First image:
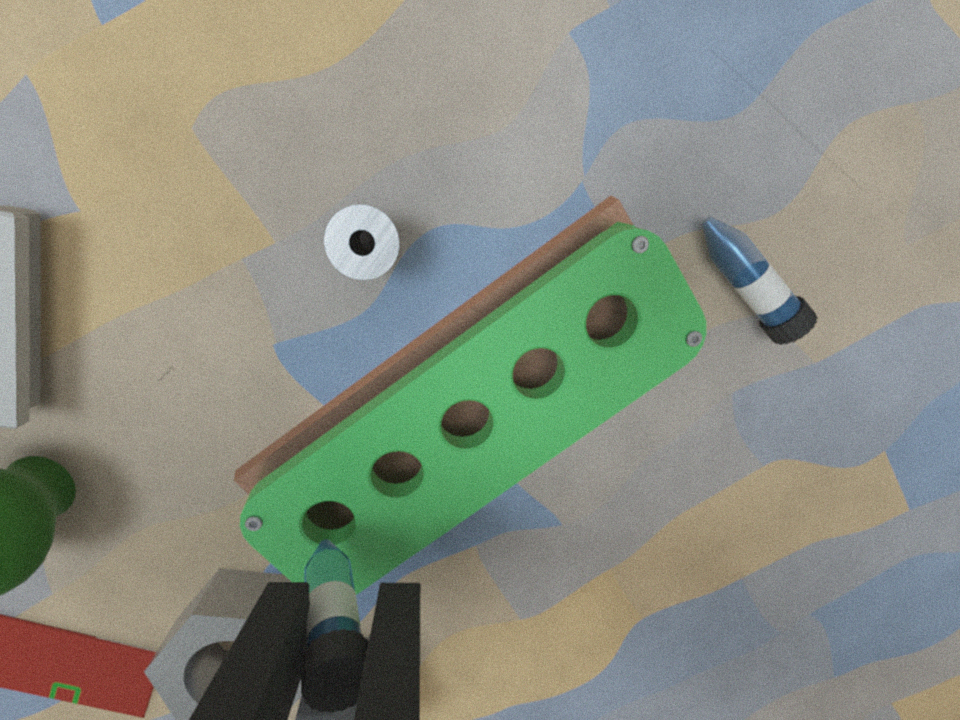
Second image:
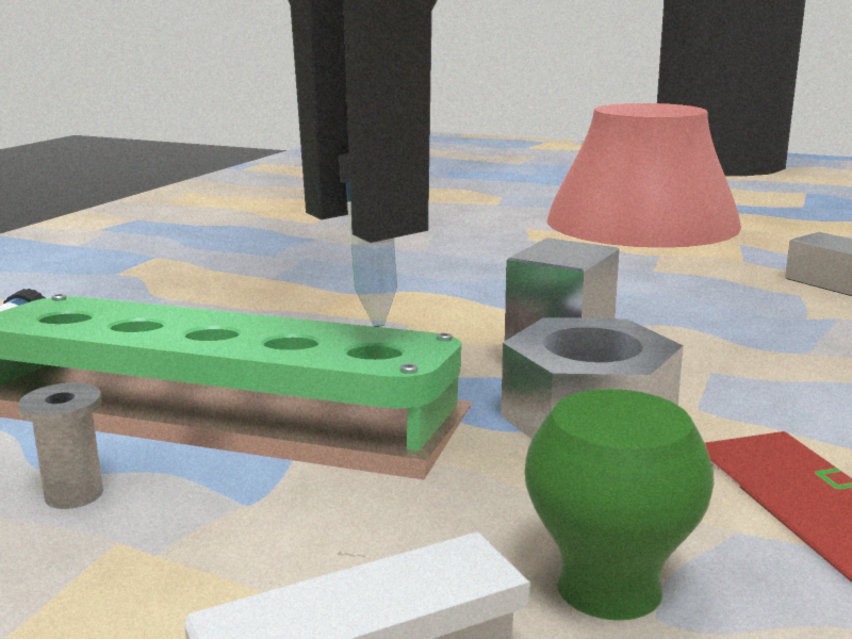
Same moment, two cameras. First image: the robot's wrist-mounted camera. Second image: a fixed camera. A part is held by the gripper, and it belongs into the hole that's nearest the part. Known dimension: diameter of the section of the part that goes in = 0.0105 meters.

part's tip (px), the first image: [325, 544]
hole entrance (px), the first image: [328, 525]
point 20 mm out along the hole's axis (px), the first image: [319, 578]
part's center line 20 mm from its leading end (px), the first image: [330, 600]
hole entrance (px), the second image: [374, 350]
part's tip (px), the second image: [379, 326]
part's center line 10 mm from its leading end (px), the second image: [375, 285]
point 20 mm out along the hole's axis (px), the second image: [375, 270]
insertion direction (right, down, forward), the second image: [-0.02, 0.97, 0.25]
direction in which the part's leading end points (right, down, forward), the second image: [0.07, 0.99, 0.12]
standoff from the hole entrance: 0.0062 m
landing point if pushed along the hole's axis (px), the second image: [378, 350]
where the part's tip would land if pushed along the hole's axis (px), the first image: [328, 528]

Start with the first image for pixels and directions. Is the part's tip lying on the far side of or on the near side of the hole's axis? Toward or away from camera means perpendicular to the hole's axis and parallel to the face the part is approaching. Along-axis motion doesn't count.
far side

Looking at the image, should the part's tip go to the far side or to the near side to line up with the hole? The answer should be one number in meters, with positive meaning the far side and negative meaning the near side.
-0.0012

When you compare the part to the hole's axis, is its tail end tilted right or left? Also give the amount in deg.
9.2° right

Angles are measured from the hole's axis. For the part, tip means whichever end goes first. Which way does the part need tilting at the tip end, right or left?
Right
